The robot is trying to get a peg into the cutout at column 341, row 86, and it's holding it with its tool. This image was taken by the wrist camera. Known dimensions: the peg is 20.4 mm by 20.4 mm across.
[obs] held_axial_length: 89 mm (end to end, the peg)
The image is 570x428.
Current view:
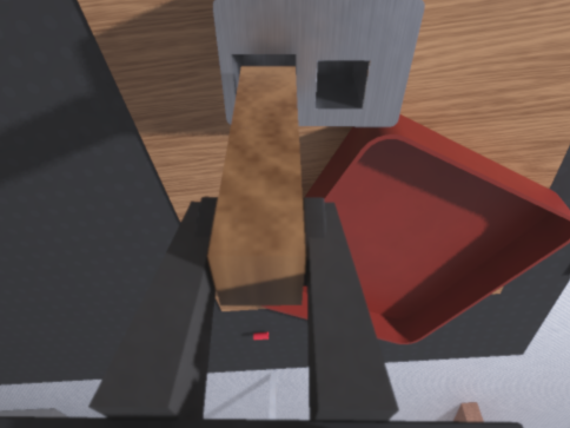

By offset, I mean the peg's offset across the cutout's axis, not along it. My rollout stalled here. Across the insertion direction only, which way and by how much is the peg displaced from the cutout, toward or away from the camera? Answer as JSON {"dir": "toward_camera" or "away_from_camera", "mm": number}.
{"dir": "toward_camera", "mm": 4.5}
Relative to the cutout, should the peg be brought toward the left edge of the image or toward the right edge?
It should be brought toward the right edge.
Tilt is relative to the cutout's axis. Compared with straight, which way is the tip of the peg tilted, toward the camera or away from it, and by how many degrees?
Toward the camera, 3°
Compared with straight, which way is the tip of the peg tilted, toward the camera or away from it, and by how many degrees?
Toward the camera, 3°
